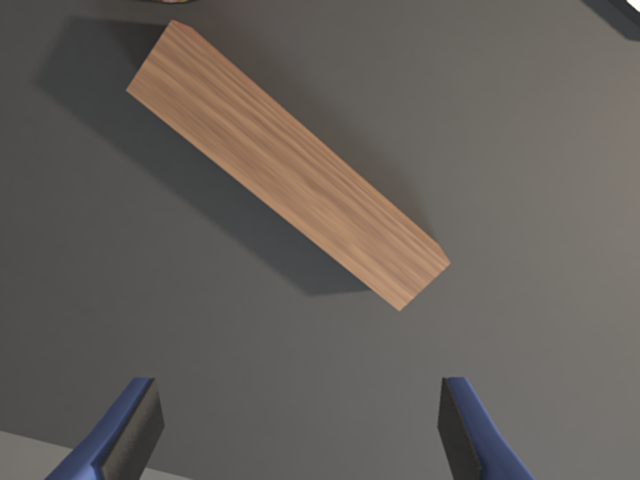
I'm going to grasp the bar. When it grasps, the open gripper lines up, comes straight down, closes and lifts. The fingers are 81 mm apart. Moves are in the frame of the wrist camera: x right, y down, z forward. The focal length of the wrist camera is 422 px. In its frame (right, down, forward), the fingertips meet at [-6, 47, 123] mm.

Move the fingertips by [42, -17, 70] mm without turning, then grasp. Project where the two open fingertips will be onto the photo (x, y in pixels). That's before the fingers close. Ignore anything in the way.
[309, 306] and [488, 305]

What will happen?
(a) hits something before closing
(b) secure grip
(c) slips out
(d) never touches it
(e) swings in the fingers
d

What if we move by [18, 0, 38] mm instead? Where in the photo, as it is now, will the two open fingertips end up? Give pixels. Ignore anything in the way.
[244, 364] and [457, 363]

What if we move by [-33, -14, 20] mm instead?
[86, 340] and [325, 339]

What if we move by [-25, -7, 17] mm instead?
[104, 360] and [348, 359]

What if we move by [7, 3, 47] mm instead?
[222, 365] and [424, 364]

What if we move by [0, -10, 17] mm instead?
[180, 354] and [424, 353]

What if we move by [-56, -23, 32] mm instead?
[40, 307] and [259, 305]

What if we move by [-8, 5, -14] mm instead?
[109, 442] and [423, 443]

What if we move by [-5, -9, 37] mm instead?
[184, 339] and [398, 339]
